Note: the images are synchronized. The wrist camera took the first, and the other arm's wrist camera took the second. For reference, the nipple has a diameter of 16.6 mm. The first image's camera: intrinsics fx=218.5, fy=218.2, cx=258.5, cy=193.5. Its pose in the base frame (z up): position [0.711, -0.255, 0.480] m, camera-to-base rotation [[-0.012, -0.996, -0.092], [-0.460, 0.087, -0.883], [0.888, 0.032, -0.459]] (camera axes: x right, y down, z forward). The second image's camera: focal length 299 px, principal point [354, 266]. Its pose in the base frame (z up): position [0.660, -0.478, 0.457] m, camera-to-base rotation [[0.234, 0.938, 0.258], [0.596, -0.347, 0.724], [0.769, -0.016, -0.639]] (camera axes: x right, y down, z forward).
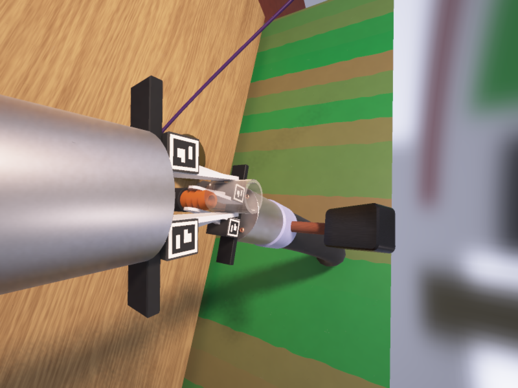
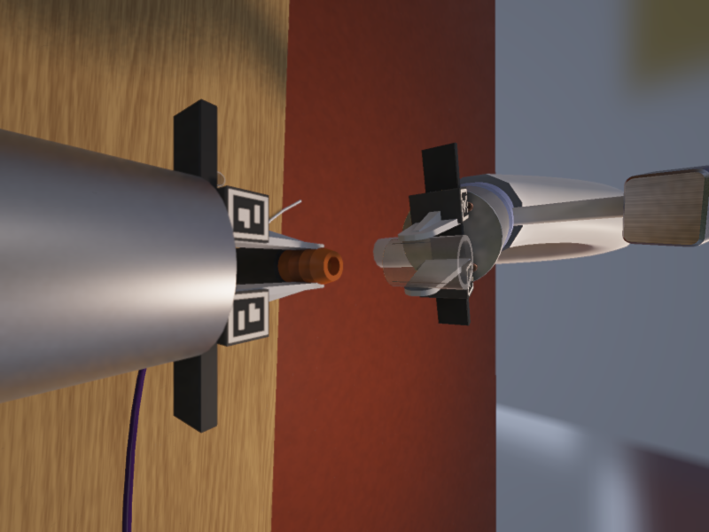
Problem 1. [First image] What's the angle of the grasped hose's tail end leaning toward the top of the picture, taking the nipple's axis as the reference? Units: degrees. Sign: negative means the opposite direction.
0
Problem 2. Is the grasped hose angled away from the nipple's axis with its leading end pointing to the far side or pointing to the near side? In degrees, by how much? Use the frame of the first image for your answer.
0 degrees
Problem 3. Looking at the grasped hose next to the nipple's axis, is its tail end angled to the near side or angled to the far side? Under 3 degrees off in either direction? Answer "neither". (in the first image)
neither
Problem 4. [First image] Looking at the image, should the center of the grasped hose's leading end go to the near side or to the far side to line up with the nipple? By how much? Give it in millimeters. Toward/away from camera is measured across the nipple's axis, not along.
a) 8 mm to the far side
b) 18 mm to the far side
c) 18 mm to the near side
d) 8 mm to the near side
b
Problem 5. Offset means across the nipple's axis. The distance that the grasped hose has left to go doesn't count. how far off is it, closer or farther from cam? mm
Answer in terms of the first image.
closer, 18 mm
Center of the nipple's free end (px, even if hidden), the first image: [211, 200]
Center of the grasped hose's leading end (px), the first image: [215, 196]
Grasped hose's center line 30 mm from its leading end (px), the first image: [252, 196]
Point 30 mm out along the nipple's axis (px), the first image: [243, 201]
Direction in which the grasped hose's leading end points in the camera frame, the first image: [-0.86, 0.00, 0.51]
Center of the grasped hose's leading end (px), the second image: [394, 262]
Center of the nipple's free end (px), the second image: [333, 265]
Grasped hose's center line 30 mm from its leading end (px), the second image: [463, 262]
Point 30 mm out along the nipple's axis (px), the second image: [395, 265]
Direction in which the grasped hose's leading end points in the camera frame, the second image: [-0.81, 0.00, 0.59]
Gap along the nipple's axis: 20 mm
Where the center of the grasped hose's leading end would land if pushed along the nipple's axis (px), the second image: [358, 262]
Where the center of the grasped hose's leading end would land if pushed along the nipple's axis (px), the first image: [194, 196]
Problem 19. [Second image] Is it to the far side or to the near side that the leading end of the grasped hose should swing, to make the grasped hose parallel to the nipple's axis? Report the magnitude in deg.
0 degrees
